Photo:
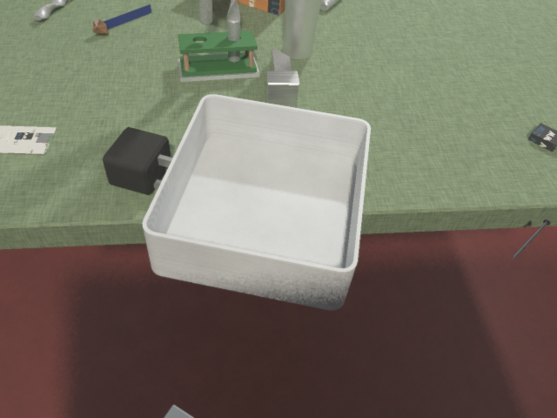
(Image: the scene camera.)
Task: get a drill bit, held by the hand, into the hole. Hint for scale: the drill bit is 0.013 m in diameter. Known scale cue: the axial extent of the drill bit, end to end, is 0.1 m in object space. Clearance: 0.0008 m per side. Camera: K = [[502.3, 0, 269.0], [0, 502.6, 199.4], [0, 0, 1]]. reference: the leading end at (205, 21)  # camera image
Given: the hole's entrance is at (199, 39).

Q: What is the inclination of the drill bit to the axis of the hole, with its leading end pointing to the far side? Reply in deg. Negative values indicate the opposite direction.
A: 9

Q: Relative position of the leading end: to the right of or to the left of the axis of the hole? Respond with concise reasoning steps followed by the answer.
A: Leading end at (205, 21), hole at (199, 39)
Gap along the axis ≈ 18.6 mm
Pushed straight in, it lands at (206, 39)
Its miss has a component of 6.8 px right
Scale that way ≈ 0.99 px/mm
Offset = 6.8 / 0.99 = 6.9 mm
So: right
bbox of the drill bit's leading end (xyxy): [200, 18, 210, 24]
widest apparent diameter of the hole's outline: 14 px
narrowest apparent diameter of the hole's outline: 6 px
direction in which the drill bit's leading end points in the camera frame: [-0.08, 0.62, 0.78]
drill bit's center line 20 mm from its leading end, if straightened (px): (204, 1)
